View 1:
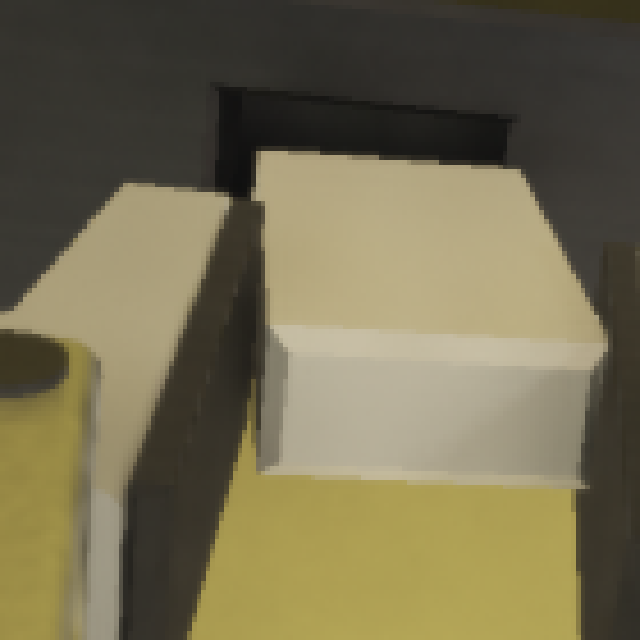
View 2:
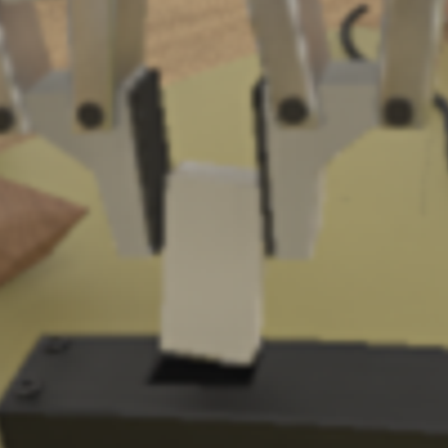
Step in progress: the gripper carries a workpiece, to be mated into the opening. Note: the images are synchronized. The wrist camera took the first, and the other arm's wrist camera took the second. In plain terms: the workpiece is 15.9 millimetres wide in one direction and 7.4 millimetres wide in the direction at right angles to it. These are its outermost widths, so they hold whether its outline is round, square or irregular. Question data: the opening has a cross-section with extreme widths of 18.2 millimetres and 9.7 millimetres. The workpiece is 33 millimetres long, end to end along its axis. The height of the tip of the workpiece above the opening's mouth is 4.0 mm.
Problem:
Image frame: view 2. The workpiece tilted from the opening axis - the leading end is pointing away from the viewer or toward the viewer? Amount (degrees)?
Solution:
toward, 4.4 deg
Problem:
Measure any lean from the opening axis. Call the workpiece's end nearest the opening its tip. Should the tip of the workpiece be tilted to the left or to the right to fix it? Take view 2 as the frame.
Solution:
The tip should be tilted to the right.
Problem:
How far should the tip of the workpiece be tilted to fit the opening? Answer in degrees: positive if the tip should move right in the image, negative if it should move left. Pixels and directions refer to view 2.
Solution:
+9.2°
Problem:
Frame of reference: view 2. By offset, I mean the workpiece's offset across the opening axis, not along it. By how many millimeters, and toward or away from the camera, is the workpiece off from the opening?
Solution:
0.7 mm toward the camera.
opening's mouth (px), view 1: (358,183)
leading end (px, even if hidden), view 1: (383,213)
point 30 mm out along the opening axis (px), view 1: (309,407)
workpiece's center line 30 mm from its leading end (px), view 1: (429,392)
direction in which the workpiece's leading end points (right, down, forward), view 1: [-0.15, -0.29, 0.95]
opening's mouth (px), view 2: (202,368)
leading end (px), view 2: (210,350)
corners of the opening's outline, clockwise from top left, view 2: (160,353), (258,356), (247,385), (146,382)
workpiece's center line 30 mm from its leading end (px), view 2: (220,188)
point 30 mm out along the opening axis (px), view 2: (183,216)
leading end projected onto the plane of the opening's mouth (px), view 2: (212,369)
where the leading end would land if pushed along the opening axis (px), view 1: (387,189)
